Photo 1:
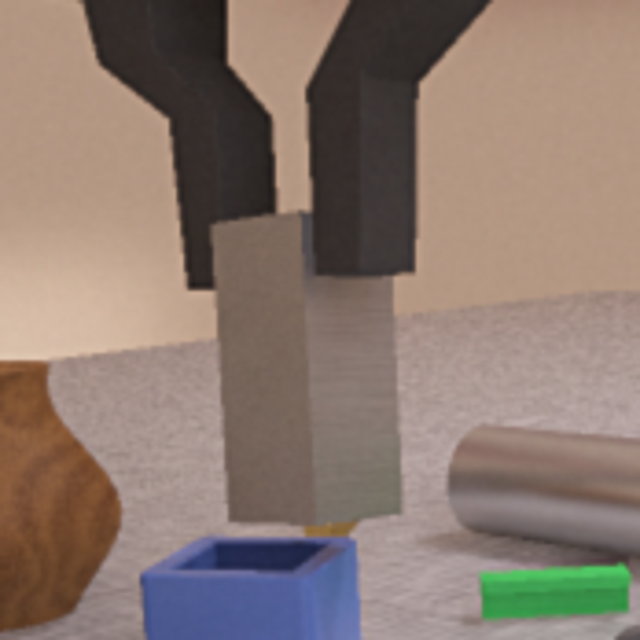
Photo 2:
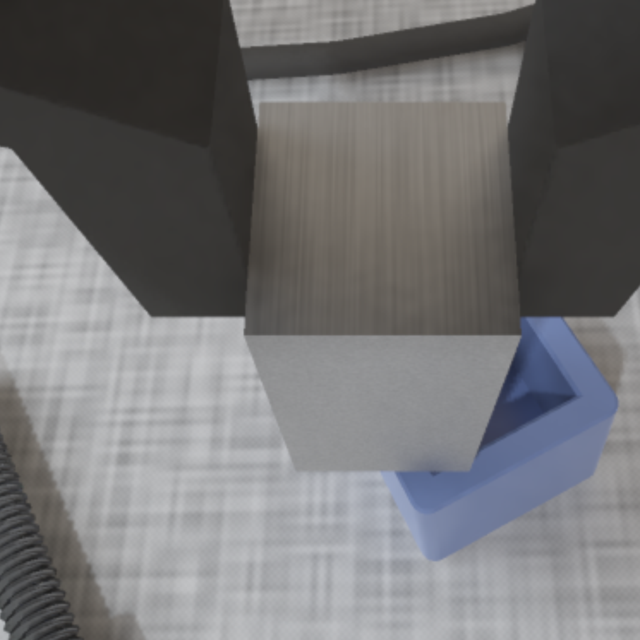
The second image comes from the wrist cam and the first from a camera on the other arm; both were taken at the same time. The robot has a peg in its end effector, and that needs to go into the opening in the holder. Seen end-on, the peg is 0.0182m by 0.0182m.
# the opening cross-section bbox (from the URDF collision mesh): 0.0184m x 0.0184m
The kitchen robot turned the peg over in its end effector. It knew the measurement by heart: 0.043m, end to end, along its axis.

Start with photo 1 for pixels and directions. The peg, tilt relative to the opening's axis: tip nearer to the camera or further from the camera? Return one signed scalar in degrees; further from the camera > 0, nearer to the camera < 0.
-7
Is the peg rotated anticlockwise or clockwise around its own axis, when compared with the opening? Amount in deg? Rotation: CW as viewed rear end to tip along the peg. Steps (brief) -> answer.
Across its tip, its midline runs from [271, 524] to [358, 512]
Matched to the opening, that would run from [296, 524] to [334, 512]
So it's rolled about 27° clockwise
So: Clockwise, 27 degrees
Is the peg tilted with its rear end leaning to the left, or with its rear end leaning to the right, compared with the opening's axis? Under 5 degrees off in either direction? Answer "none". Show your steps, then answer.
Tip at [316, 518]
30 mm back along its center line: [305, 312]
If it were straight, that would be at [305, 312]
The difference has a component of 1.1 px to the right
At about 6.96 px/mm, that's 1.1 / 6.96 = 0.2 mm
Its rear end leans asin(0.2 / 30) = 0° that way
So: none
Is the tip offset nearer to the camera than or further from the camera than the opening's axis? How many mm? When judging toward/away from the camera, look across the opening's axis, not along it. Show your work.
Photo 1: tip at [316, 518], opening at [251, 555]
Photo 2: tip at [382, 387], opening at [465, 364]
Let g be the gap along the axis, d the offset away from photo 1's camera, and s the offset to the right in photo 1
s ≈ 9.8 mm
In photo 1 it looks 4.8 mm out along the axis: 0.98 g + 0.22 d = 4.8
In photo 2 it looks -9.1 mm across the axis (right is positive): 0.74 d - 0.67 s = -9.1
Solving: g = 5.7 mm, d = -3.4 mm
So: Nearer, 3.4 mm
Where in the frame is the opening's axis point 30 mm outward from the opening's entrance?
[239, 354]
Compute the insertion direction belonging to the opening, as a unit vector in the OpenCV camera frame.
[0.04, 0.98, 0.21]
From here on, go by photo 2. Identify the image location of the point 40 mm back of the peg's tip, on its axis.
[382, 230]
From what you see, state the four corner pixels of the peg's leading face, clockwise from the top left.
[302, 309], [462, 309], [469, 471], [295, 471]
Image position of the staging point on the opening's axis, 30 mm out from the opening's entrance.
[463, 236]
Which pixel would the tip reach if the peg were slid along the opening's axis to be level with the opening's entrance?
[386, 405]
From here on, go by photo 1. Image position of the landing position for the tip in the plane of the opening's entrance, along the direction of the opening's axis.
[318, 556]
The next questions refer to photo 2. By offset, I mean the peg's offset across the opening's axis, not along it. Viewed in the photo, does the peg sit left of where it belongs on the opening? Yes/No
Yes
